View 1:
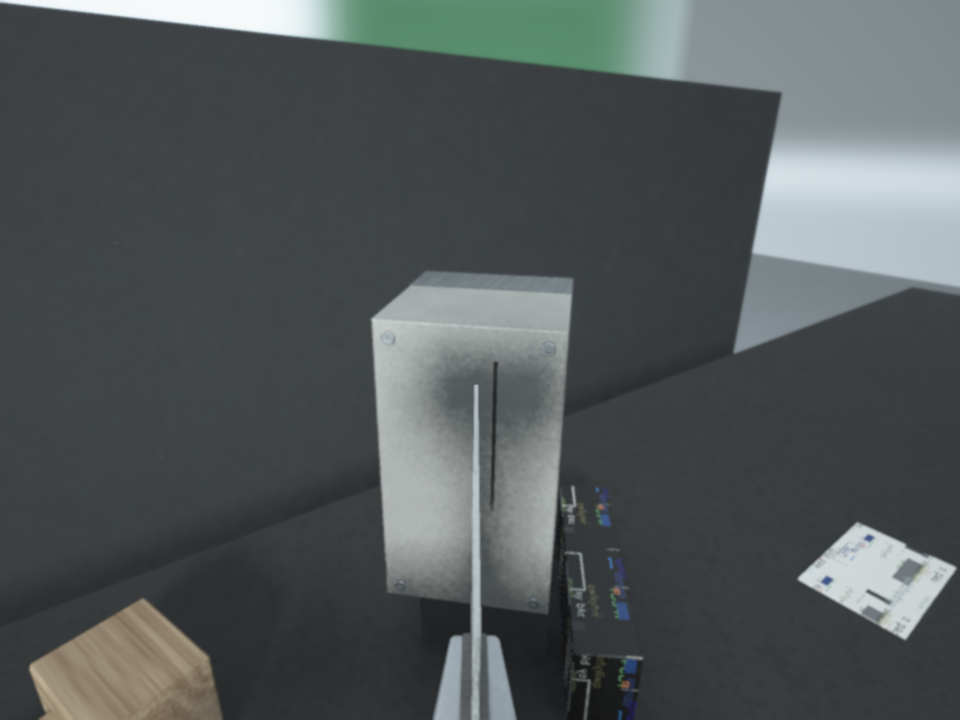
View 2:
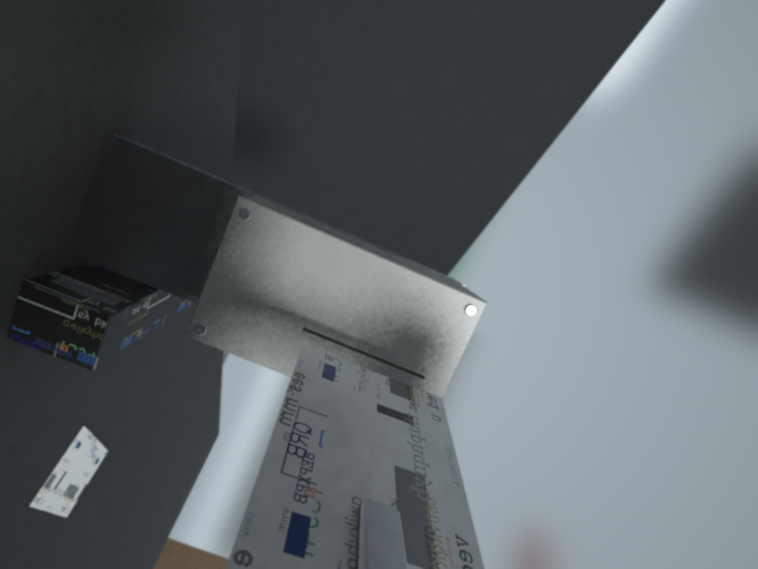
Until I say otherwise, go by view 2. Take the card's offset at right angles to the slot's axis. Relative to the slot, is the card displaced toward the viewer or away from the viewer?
Toward the viewer
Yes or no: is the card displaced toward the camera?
Yes
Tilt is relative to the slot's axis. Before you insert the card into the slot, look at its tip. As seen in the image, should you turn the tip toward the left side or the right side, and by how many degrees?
The left side, 2.0 degrees
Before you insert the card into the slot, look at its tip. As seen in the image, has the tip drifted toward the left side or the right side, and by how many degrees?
The right side, 2.0 degrees
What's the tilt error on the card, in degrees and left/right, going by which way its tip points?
2.0° right
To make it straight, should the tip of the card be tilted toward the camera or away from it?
The tip should be tilted 10.0° away from the camera.
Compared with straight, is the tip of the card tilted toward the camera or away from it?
The tip is tilted 10.0° toward the camera.
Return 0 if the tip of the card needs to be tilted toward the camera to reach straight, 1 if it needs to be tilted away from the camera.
1
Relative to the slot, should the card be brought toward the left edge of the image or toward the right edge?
It should be brought toward the left edge.
